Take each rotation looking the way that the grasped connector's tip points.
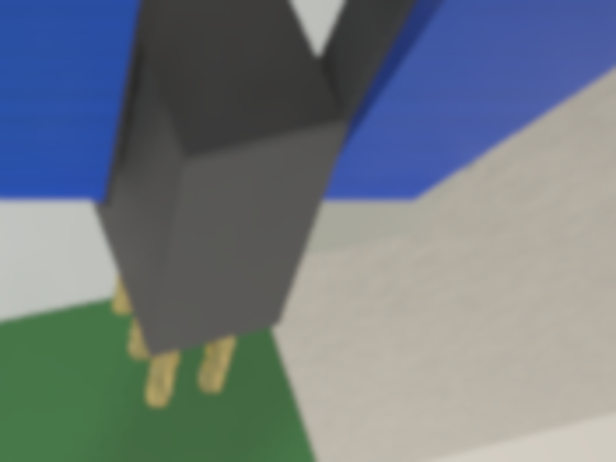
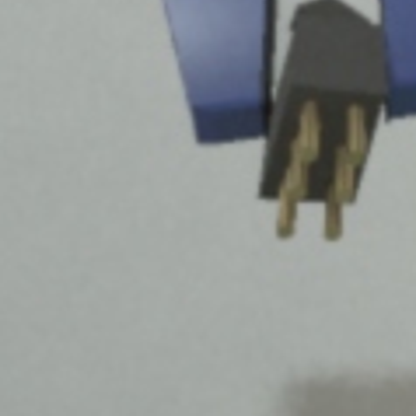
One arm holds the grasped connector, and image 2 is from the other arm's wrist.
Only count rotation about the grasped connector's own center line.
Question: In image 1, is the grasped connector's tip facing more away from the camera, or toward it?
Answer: Away

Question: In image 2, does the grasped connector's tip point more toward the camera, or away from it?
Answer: Toward

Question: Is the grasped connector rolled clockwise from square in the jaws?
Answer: No
